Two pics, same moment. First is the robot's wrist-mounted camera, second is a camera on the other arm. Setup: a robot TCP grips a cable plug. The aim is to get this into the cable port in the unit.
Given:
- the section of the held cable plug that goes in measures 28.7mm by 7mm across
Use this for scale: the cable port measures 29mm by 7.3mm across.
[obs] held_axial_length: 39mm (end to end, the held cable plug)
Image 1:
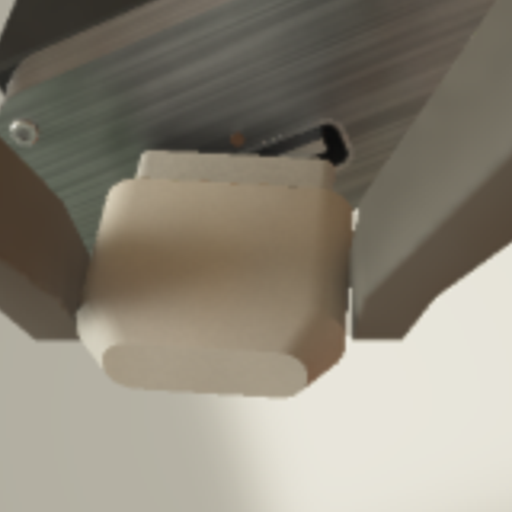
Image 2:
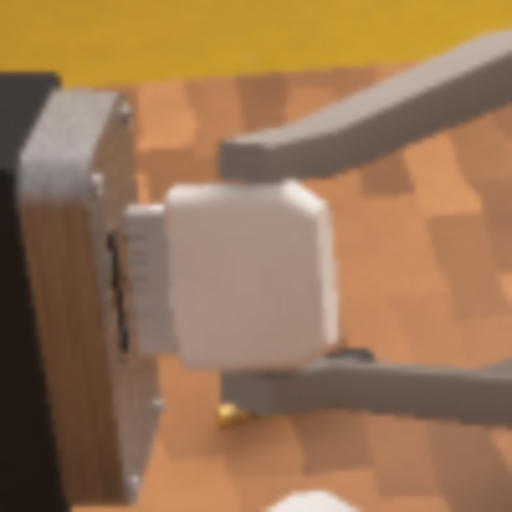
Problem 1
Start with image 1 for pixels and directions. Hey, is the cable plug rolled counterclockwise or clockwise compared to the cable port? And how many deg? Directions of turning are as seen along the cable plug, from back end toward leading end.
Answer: clockwise, 23 deg
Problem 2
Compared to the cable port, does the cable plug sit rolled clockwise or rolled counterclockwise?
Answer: clockwise
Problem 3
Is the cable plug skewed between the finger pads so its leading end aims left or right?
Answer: right
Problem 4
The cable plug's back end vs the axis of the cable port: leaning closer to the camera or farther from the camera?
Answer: farther
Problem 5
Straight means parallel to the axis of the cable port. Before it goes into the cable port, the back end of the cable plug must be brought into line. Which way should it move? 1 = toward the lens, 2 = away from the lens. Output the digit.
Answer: 1
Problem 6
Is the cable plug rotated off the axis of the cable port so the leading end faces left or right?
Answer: right
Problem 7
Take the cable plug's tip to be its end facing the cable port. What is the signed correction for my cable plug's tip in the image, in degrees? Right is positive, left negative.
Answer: -5°
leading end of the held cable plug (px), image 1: (237, 172)
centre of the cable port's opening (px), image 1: (255, 174)
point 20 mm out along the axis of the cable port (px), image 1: (253, 248)
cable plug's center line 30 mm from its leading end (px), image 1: (212, 321)
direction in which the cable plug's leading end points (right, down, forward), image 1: [0.08, -0.80, 0.60]
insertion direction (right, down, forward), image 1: [-0.01, -0.68, 0.73]
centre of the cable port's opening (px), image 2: (117, 296)
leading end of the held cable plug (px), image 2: (137, 281)
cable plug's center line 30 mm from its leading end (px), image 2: (285, 276)
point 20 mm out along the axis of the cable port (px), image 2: (219, 299)
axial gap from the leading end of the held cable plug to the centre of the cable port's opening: 4 mm
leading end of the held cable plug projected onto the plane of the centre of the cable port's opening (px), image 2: (119, 281)
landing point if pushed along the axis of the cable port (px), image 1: (238, 160)
